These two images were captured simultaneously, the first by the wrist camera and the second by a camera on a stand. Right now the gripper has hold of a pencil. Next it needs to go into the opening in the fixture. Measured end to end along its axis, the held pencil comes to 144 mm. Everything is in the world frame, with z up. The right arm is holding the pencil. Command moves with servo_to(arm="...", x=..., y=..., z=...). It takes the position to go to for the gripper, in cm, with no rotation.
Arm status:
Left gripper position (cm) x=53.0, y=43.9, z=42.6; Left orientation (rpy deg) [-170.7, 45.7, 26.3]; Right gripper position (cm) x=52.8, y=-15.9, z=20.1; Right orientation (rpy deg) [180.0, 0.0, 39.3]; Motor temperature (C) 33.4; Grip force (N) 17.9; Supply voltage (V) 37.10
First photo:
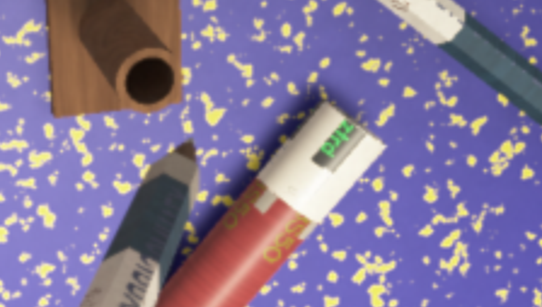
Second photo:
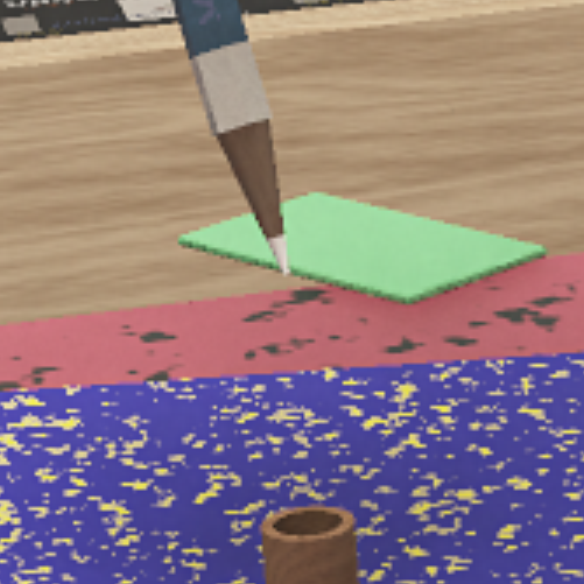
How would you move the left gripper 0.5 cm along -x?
servo_to(arm="left", x=52.5, y=43.9, z=42.6)
